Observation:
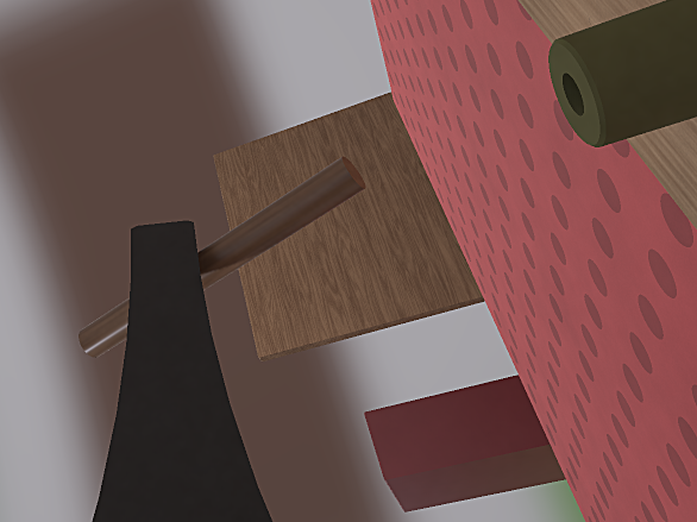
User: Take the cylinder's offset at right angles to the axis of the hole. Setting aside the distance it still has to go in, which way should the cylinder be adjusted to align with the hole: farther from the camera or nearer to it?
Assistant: Nearer

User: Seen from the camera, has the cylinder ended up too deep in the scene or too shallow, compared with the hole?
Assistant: Too deep

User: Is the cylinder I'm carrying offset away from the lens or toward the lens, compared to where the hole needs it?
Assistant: It's offset away from the lens.

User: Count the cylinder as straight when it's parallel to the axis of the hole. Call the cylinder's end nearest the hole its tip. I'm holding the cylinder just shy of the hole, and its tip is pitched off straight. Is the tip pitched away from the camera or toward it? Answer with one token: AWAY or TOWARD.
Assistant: TOWARD

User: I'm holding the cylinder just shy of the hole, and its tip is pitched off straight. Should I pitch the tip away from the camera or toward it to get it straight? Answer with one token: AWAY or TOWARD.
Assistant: AWAY

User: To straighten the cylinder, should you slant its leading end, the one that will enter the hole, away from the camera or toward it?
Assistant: away

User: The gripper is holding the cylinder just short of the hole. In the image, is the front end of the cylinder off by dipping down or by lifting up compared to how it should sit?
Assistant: up

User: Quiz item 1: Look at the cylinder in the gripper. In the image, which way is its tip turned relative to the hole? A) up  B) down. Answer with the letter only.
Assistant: A
